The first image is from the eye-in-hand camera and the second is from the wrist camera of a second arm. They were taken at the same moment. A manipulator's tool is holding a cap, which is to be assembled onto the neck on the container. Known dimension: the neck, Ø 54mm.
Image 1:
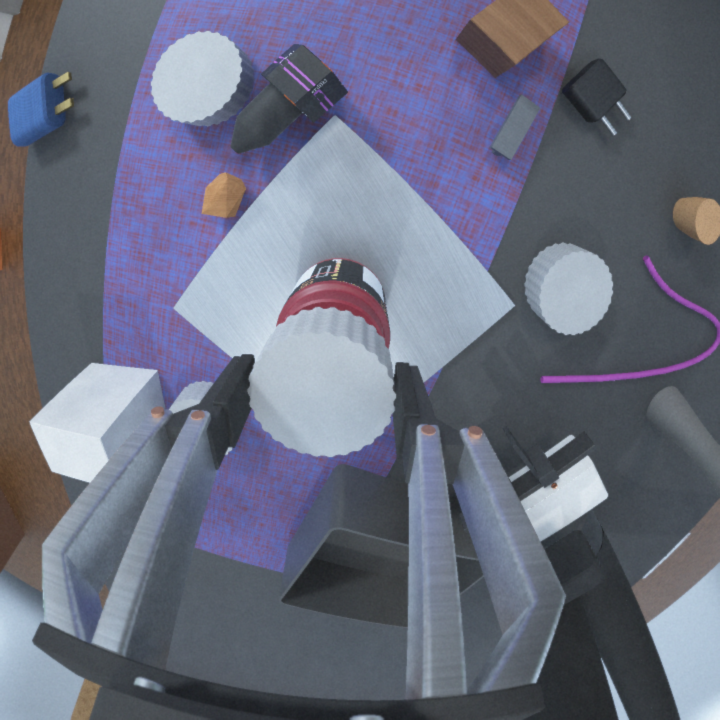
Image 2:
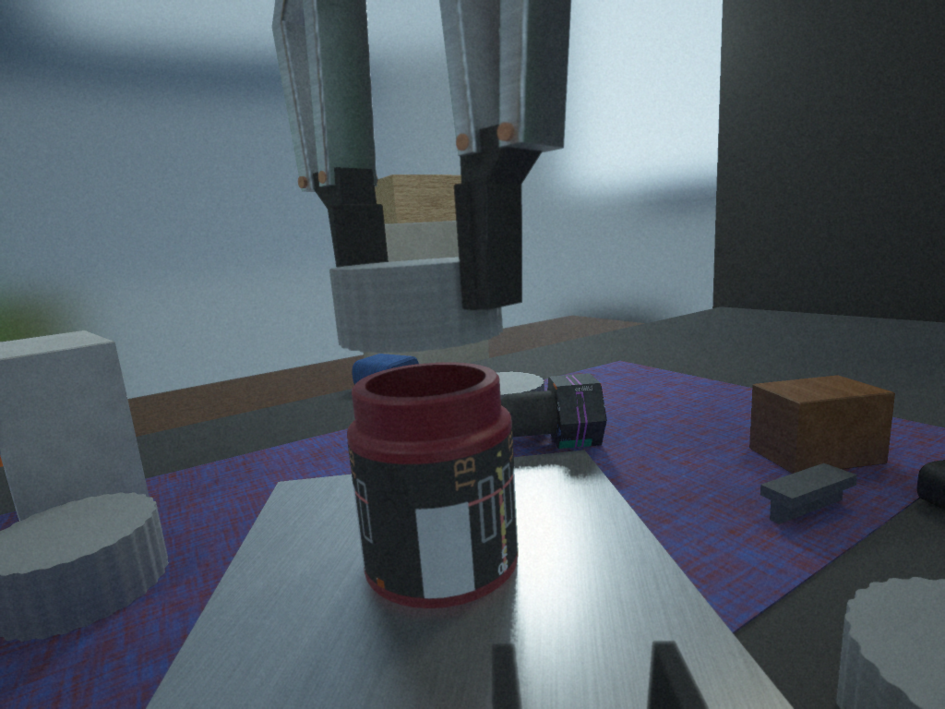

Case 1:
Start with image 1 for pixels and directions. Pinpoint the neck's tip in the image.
(329, 352)

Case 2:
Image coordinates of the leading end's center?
(326, 368)

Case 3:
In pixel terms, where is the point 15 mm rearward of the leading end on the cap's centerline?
(323, 386)

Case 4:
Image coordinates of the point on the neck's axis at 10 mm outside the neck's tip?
(327, 361)

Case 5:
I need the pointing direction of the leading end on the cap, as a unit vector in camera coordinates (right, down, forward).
[0.02, -0.46, 0.89]

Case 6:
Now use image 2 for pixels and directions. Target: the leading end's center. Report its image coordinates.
(421, 335)

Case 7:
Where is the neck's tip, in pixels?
(425, 379)

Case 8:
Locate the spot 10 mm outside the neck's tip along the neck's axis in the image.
(423, 352)

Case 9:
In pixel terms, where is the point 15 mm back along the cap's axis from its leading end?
(417, 293)

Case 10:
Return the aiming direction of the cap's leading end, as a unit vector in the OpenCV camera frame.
[0.07, 0.97, 0.21]

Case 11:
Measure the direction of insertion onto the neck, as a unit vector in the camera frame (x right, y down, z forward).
[0.07, 0.97, 0.21]

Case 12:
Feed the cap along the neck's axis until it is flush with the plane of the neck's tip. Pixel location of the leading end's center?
(425, 379)

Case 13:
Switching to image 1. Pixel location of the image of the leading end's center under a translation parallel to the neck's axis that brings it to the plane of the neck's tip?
(329, 352)
